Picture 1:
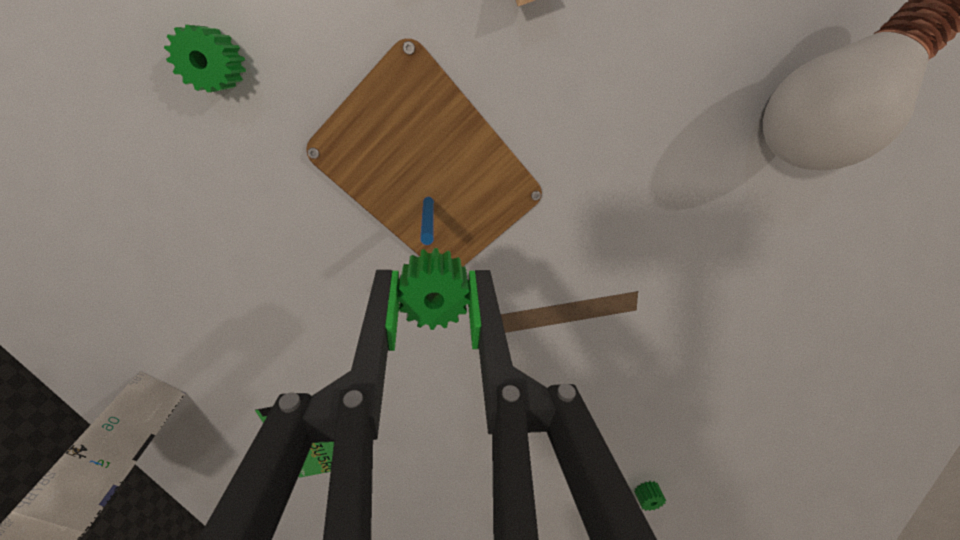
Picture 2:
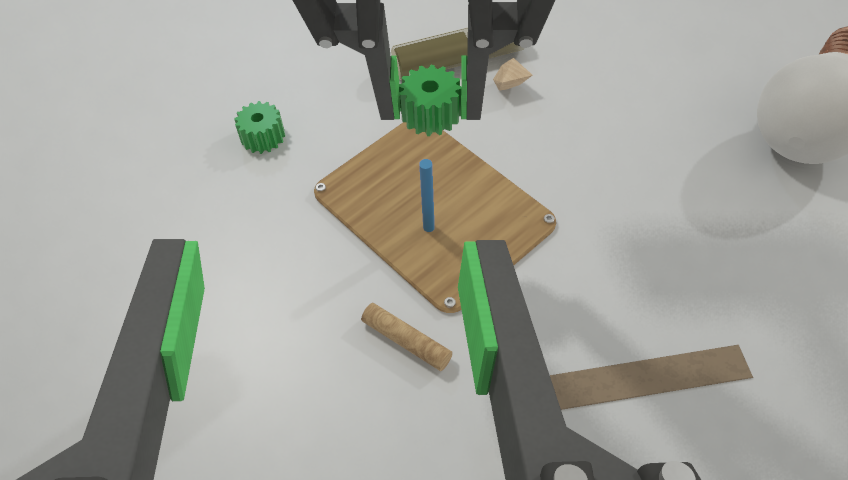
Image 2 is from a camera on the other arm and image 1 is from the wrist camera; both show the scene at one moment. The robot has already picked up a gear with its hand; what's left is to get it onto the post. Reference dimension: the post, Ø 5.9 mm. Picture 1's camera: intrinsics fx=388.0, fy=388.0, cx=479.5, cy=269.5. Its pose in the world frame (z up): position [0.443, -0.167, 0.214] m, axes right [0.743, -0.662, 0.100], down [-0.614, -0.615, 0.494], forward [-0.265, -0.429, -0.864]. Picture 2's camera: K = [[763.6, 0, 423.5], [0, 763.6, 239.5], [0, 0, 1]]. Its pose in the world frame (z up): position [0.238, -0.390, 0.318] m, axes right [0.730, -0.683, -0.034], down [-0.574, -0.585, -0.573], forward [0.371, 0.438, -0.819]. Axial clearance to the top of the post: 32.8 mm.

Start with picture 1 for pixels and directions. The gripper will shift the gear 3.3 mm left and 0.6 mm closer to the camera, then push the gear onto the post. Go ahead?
Yes. It's already straight, so go ahead.
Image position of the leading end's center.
[434, 277]
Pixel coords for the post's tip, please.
[426, 239]
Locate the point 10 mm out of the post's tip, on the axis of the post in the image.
[426, 249]
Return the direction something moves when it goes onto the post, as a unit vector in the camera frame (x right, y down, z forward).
[-0.10, -0.49, 0.86]
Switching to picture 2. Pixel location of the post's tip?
[425, 163]
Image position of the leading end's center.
[431, 113]
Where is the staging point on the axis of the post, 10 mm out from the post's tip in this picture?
[425, 149]
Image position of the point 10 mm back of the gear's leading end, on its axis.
[430, 96]
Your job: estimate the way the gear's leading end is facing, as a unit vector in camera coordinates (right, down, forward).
[0.03, 0.57, 0.82]
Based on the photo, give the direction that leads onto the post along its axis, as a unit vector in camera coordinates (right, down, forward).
[0.03, 0.57, 0.82]
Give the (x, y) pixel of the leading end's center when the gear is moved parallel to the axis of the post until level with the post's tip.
[432, 165]
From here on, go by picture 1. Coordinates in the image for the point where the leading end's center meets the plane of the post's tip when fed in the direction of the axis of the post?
[434, 240]
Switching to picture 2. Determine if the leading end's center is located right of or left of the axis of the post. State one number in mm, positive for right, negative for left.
3.3
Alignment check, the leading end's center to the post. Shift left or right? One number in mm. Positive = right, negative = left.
-3.3
